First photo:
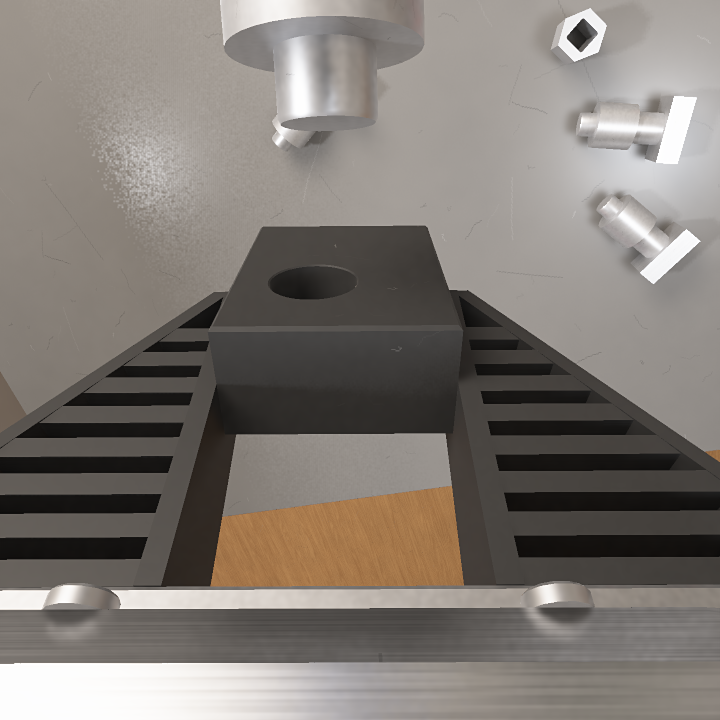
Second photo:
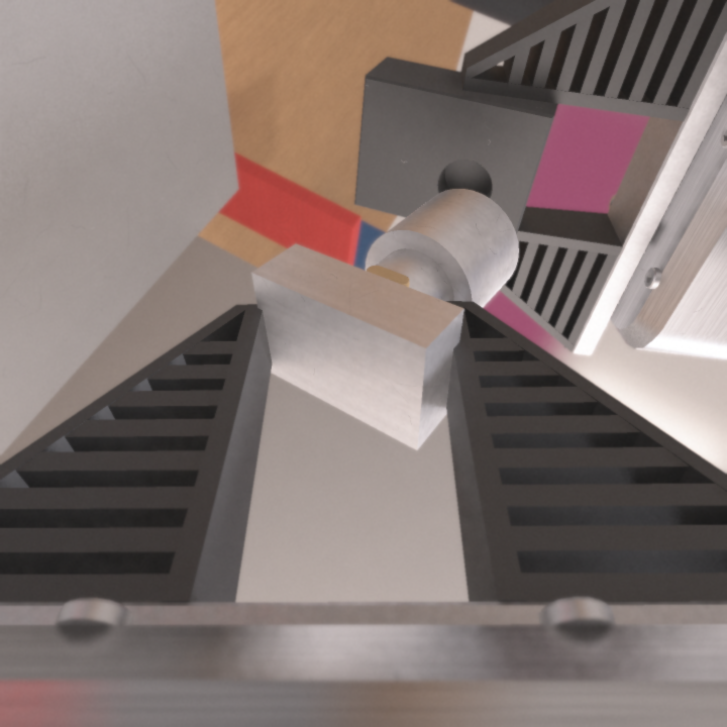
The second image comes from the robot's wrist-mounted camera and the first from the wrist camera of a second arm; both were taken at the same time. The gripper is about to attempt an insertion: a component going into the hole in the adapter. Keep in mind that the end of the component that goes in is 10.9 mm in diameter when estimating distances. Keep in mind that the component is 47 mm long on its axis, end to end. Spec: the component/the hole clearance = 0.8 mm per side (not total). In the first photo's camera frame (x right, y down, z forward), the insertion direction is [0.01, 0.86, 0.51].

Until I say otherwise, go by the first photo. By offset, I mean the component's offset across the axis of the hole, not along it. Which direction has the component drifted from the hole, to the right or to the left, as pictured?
It has drifted to the right.
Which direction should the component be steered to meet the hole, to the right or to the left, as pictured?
It should be steered to the left.
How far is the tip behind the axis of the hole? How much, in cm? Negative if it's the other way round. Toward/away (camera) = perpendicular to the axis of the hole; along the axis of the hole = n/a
-0.8
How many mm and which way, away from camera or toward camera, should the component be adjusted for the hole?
8 mm away from the camera.
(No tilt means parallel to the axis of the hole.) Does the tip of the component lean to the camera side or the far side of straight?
It leans to the camera side, by 16°.
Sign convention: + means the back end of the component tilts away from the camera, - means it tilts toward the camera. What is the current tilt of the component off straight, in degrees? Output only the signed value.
+16
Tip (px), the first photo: [328, 124]
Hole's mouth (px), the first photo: [313, 280]
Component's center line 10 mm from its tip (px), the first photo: [323, 21]
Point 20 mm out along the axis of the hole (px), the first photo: [305, 129]
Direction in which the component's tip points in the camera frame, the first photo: [0.03, 0.97, 0.26]
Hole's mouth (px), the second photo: [464, 187]
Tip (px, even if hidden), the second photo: [483, 227]
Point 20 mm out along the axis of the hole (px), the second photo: [443, 228]
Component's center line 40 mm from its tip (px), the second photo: [364, 334]
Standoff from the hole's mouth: 2.2 cm
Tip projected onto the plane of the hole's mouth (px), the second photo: [501, 181]
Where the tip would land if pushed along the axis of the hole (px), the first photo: [334, 303]
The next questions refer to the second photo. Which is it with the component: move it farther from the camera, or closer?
Move it farther from the camera, 5 mm.
